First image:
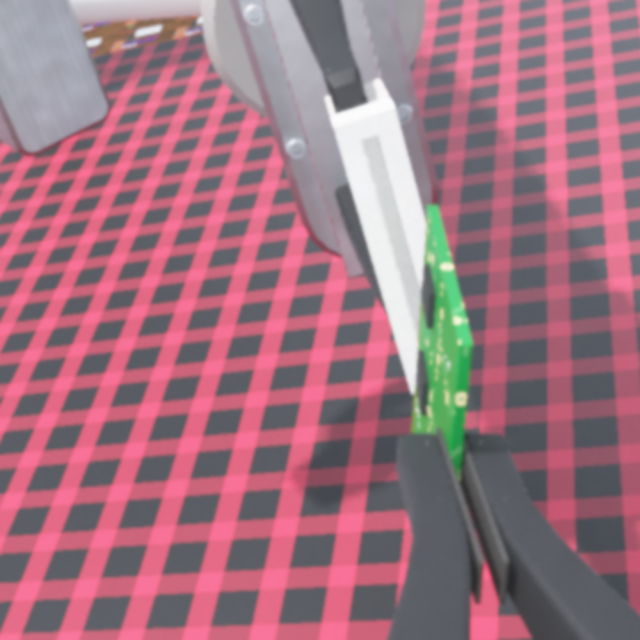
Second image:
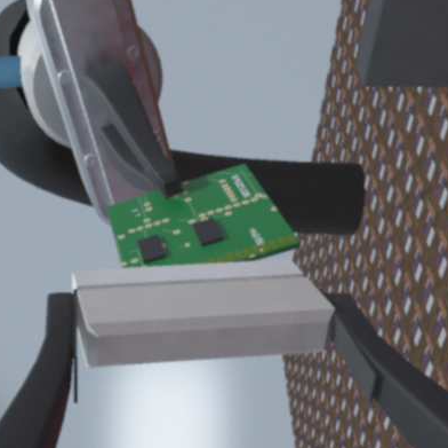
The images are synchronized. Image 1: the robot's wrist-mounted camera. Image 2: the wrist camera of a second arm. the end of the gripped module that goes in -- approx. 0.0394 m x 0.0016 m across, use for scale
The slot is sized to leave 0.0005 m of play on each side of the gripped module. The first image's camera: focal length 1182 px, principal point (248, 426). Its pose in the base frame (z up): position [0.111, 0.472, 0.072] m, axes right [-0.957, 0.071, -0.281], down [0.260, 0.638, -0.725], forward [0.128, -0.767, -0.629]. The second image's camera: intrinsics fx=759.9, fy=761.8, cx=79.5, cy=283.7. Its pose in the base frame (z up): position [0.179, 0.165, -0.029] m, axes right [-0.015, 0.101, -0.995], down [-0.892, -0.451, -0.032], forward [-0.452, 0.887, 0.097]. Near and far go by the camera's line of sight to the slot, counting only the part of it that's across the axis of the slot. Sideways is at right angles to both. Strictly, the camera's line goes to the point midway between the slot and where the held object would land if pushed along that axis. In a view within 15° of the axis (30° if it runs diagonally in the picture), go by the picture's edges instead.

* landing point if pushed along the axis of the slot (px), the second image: (222, 283)
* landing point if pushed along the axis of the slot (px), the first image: (418, 308)
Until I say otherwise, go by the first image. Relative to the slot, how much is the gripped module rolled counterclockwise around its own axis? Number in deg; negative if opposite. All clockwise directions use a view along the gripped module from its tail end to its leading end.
-17.4
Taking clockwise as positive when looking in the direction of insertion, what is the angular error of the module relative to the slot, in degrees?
17.4°
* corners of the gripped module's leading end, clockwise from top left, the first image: (426, 205), (437, 205), (421, 429), (411, 429)
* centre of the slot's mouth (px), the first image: (403, 258)
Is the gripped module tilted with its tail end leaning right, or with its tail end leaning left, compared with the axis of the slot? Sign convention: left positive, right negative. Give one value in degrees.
4.2
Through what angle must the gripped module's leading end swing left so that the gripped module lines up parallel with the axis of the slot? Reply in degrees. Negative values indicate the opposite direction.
4.2
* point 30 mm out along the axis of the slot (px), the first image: (430, 330)
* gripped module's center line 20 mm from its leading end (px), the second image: (195, 230)
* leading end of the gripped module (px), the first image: (423, 323)
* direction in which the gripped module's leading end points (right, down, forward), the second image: [0.08, 0.51, -0.86]
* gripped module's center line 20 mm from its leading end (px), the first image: (434, 384)
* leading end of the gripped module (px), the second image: (214, 270)
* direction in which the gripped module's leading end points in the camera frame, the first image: [0.05, -0.51, 0.86]
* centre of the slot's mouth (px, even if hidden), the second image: (181, 285)
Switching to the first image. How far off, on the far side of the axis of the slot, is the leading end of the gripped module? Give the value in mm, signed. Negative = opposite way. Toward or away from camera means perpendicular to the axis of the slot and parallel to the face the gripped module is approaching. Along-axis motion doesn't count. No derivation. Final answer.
9.0
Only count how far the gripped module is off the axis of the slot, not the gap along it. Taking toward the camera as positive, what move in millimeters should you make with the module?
9.0 mm
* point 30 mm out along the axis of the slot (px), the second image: (151, 231)
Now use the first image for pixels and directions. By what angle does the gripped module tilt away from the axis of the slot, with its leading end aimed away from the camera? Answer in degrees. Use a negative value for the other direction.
-2.6
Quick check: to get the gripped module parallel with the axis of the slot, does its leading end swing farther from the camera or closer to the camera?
farther
